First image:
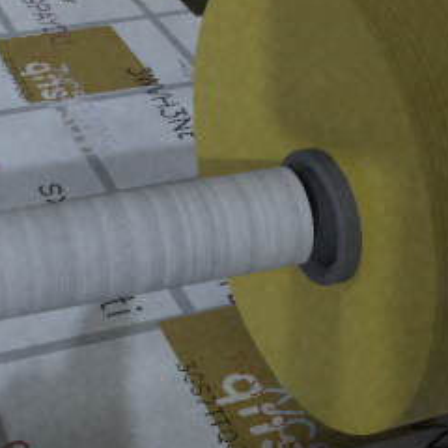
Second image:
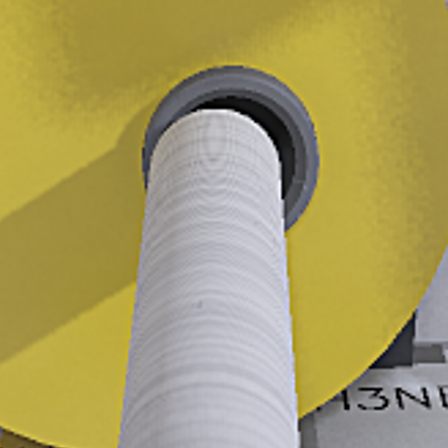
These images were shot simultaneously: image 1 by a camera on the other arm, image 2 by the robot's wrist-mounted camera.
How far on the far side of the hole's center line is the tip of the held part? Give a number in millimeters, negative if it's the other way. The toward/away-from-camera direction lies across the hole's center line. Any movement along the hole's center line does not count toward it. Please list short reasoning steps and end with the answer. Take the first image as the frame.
The first image: tip at (290, 214), hole at (307, 218)
The second image: tip at (214, 176), hole at (230, 167)
Let g be the gap along the axis, d the offset away from the first image's camera, and s the offset downward in the first image
s ≈ -1.2 mm
In the first image it looks 2.9 mm out along the axis: 0.89 g + 0.45 d = 2.9
In the second image it looks -2.3 mm across the axis (right is positive): -0.83 d + 0.55 s = -2.3
Solving: g = 2.3 mm, d = 2.0 mm
Answer: 2.0
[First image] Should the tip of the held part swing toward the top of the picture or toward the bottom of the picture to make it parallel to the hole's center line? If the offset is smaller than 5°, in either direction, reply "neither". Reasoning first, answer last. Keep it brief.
Tip at (290, 214)
50 mm back along its center line: (32, 259)
If it were straight, that would be at (35, 265)
The difference has a component of 6.5 px toward the top of the picture
At about 5.87 px/mm, that's 6.5 / 5.87 = 1.1 mm
Its rear end leans asin(1.1 / 50) = 1° that way, so its tip points toward the bottom of the picture
Answer: neither
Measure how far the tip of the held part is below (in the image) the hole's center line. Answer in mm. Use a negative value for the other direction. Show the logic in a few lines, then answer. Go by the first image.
Tip at (290, 214), hole at (307, 218)
Gap along the axis ≈ 2.3 mm
Pushed straight in, it lands at (301, 212)
Its miss has a component of 6.8 px toward the top of the picture
Scale that way ≈ 5.51 px/mm
Offset = 6.8 / 5.51 = 1.2 mm
Answer: -1.2
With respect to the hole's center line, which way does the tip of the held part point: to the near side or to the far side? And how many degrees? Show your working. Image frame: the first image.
Tip at (290, 214)
50 mm back along its center line: (32, 259)
If it were straight, that would be at (35, 265)
The difference has a component of 1.8 px to the far side
At about 1.3 px/mm, that's 1.8 / 1.3 = 1.4 mm
Its rear end leans asin(1.4 / 50) = 2° that way, so its tip points to the near side
Answer: 2° to the near side
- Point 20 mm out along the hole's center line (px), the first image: (209, 237)
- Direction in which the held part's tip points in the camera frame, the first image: [0.96, -0.10, 0.27]
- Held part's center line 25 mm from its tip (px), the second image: (213, 249)
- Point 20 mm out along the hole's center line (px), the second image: (236, 223)
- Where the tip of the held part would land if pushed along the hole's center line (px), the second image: (214, 170)
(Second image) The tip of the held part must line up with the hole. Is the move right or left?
Right
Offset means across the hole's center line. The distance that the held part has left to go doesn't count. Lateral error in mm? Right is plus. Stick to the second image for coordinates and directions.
-2.3 mm
